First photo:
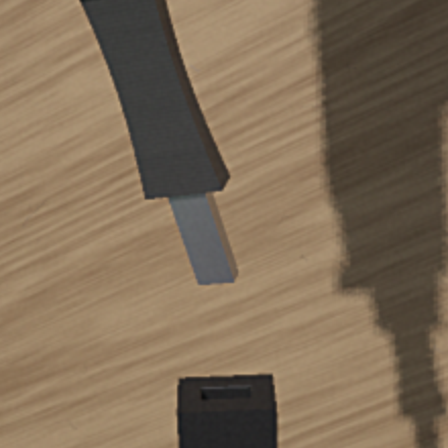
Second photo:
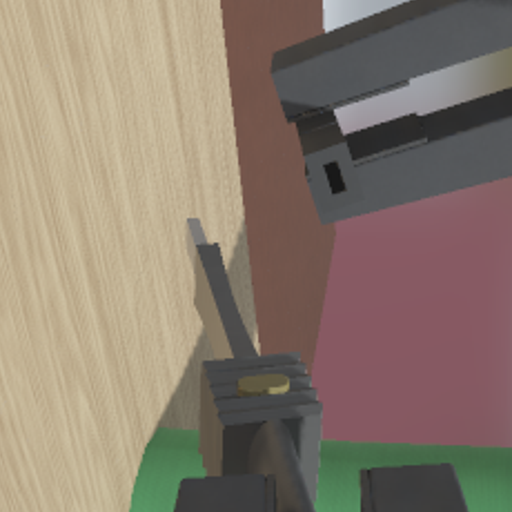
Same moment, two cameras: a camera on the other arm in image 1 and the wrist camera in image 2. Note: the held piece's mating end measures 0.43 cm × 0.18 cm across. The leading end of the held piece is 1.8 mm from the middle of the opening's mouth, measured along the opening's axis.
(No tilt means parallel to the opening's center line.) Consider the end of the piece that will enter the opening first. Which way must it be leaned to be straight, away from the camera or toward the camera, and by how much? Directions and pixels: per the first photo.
Toward the camera, 7°
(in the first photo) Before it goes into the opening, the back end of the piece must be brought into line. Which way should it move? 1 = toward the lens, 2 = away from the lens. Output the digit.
2
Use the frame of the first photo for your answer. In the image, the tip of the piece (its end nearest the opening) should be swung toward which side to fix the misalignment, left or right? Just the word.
left
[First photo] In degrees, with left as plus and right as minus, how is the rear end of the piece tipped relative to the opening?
+14°
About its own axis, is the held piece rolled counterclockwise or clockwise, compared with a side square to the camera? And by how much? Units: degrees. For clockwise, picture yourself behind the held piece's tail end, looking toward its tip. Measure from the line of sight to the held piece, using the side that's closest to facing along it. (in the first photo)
27° clockwise
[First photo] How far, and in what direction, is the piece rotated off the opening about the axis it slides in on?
19 degrees clockwise
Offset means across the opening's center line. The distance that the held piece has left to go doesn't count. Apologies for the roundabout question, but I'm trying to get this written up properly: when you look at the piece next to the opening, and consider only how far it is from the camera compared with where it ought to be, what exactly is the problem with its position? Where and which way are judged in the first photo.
It's too far from the camera
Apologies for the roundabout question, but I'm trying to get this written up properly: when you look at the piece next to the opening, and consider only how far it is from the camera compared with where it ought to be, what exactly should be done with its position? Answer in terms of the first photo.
Move it closer to the camera
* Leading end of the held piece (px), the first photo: [218, 279]
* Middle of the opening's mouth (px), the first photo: [226, 392]
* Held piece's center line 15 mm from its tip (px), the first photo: [177, 158]
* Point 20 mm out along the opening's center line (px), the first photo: [217, 182]
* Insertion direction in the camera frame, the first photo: [0.04, 0.96, 0.29]
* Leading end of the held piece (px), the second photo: [192, 231]
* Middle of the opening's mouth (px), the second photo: [334, 177]
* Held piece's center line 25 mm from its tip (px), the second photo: [225, 331]
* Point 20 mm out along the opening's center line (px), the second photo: [348, 219]
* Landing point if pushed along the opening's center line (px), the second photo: [192, 227]
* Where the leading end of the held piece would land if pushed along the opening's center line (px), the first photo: [219, 294]
